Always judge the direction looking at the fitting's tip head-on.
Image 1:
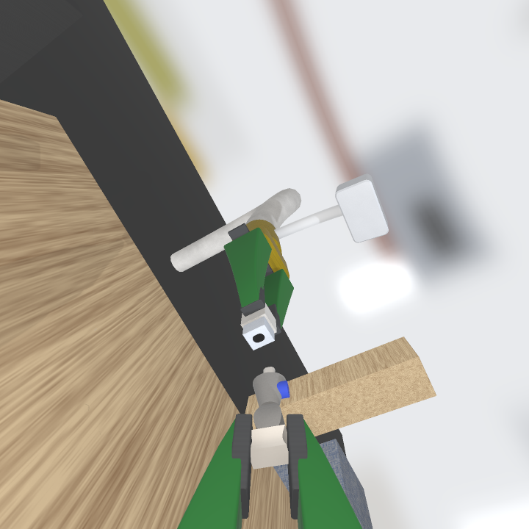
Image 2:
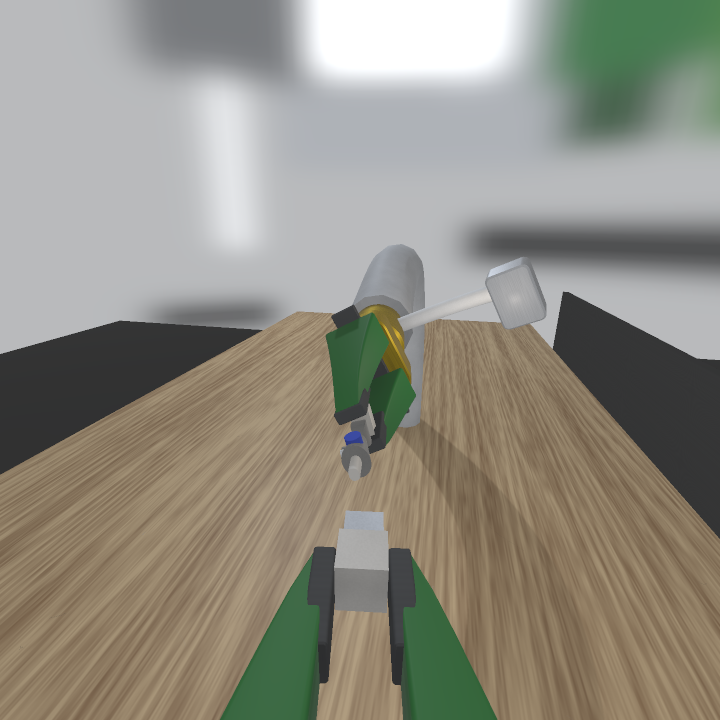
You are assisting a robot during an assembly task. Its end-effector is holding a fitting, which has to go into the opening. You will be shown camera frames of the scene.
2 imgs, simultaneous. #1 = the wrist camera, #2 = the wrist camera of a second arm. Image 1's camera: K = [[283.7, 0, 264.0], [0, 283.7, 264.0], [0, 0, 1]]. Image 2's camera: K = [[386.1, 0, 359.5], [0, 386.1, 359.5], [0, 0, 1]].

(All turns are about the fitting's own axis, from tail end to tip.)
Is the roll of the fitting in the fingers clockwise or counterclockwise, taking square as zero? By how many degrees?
clockwise, 13°
